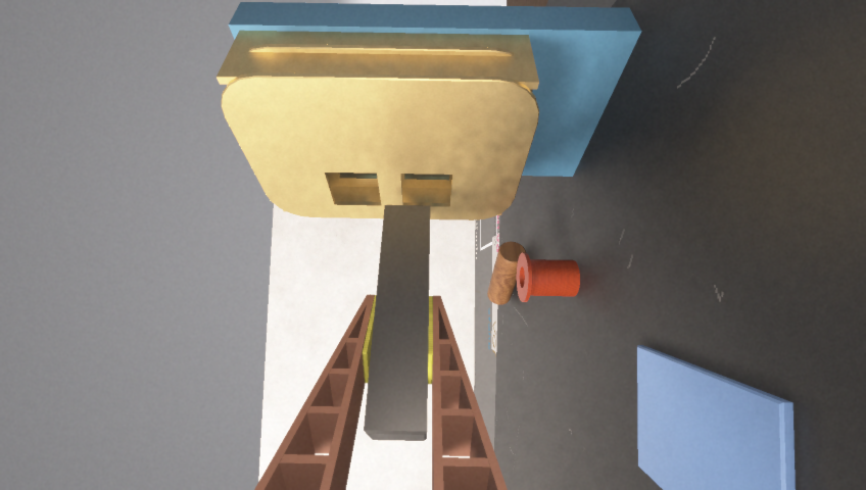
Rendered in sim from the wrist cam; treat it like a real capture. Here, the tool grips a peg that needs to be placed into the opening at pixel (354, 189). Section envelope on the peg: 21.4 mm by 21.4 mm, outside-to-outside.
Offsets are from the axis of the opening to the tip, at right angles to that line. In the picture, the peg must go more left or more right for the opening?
More left

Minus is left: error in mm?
27.5 mm

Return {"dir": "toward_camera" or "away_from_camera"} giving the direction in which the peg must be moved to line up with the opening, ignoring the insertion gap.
{"dir": "toward_camera"}

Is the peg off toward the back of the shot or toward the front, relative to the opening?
Toward the back
